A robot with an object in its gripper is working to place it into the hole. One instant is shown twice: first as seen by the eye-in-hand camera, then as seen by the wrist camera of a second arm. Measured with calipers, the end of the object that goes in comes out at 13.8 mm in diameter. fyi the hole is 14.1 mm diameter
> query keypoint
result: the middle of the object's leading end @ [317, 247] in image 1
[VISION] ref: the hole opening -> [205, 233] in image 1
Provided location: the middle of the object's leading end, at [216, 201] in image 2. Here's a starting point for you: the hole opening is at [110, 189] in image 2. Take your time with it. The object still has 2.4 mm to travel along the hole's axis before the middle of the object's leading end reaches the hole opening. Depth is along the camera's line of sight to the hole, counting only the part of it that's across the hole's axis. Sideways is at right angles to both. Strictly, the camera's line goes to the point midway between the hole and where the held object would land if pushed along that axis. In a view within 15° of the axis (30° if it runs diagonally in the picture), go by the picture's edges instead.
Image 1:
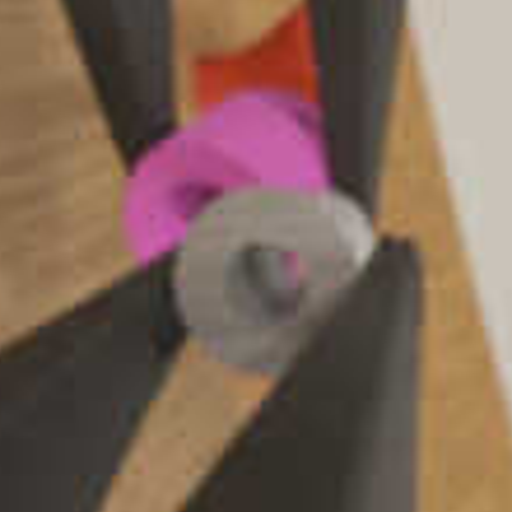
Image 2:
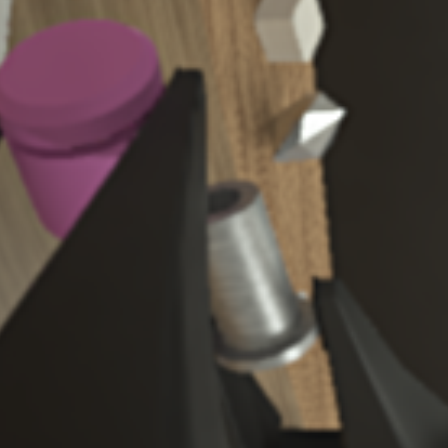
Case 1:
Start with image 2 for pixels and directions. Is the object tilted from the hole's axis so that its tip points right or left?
left
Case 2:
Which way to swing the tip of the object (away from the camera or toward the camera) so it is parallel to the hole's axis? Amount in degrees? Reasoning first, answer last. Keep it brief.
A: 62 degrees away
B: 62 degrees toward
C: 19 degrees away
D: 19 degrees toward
Tip at [216, 201]
20 mm back along its center line: [255, 307]
If it were straight, that would be at [238, 284]
The difference has a component of 30.9 px toward the camera
At about 4.68 px/mm, that's 30.9 / 4.68 = 6.6 mm
Its back end leans asin(6.6 / 20) = 19° that way, so its tip points away from the camera
=> D
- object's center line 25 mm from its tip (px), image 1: [267, 282]
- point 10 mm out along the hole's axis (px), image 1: [169, 267]
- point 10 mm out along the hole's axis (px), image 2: [126, 234]
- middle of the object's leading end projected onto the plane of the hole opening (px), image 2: [213, 190]
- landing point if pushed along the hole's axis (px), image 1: [324, 239]
